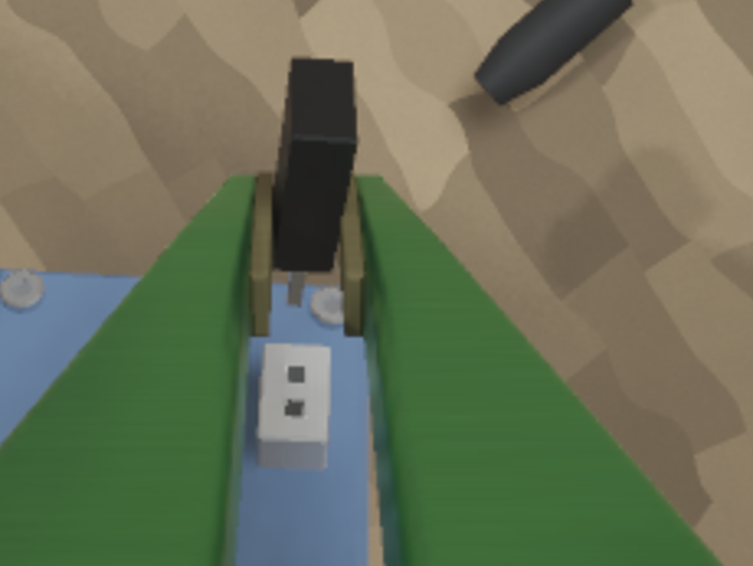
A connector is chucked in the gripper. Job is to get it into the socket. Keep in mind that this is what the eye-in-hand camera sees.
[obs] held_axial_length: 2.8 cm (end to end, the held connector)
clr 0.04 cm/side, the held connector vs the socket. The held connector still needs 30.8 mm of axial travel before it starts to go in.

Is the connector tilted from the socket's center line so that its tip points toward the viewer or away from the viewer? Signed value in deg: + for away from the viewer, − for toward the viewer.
-4.4
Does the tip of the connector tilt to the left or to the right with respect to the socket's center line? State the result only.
left
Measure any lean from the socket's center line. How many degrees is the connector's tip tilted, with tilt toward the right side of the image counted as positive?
-3.4°
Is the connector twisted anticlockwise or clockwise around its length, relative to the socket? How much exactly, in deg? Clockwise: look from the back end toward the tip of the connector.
2.2° anticlockwise
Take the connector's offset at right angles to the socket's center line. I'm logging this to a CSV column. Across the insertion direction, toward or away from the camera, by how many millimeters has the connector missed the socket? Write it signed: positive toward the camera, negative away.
4
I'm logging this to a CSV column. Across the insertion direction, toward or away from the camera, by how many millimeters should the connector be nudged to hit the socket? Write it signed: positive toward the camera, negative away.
-4
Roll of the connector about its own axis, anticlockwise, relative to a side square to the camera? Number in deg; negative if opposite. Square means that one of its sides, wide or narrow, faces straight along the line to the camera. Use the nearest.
7.5
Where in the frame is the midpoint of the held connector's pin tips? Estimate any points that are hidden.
(293, 282)
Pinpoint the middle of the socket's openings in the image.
(295, 390)
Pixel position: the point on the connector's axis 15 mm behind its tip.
(308, 191)
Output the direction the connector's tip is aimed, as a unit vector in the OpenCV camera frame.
[-0.10, 0.67, 0.73]
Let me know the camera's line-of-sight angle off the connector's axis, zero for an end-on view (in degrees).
38.4
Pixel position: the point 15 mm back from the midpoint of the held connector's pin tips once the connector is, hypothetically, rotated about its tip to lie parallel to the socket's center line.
(298, 199)
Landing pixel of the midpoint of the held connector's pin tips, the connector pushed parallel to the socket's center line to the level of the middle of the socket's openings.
(285, 413)
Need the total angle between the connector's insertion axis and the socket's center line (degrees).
5.6
